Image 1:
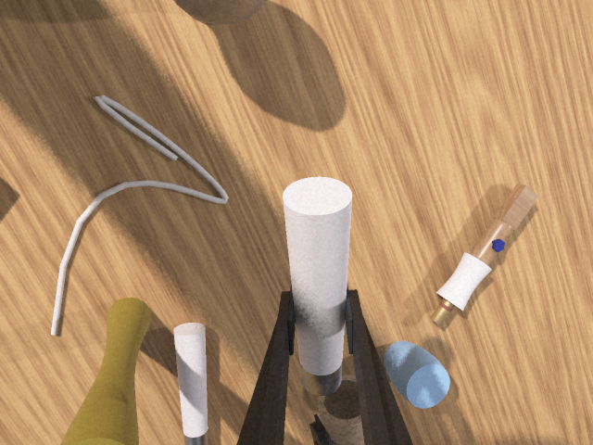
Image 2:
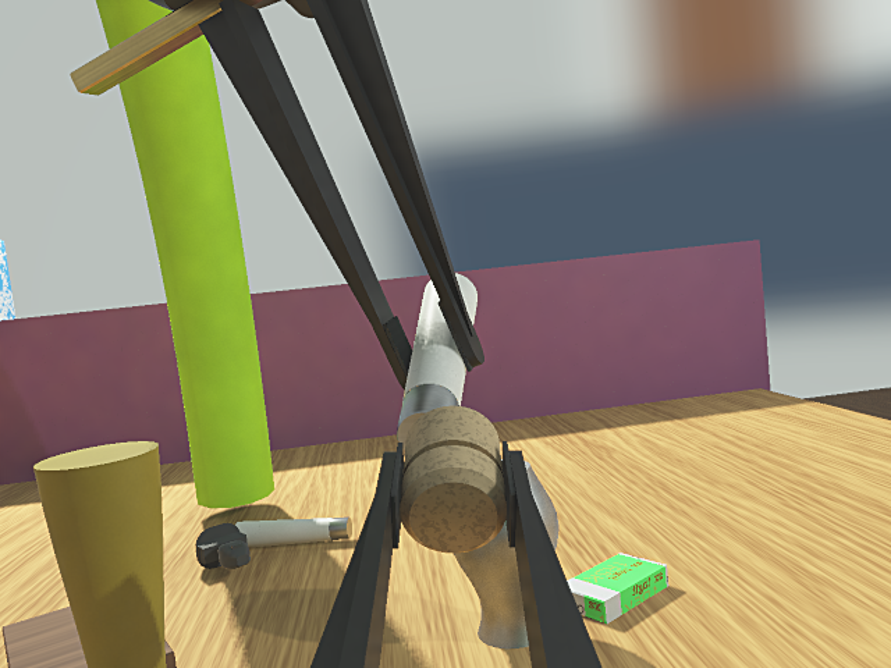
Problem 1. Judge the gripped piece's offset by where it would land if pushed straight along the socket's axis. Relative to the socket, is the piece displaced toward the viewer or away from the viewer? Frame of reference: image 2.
Away from the viewer
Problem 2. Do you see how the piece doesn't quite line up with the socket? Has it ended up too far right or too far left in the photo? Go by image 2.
It's ended up too far left.
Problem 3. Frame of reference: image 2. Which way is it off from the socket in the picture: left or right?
Left
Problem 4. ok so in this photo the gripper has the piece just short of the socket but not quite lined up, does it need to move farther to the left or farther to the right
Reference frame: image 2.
farther to the right
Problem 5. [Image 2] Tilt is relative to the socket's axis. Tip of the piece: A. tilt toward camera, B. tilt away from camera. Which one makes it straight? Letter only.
A
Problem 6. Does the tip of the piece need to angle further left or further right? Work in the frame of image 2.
Further right
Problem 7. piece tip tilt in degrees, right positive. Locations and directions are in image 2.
-5
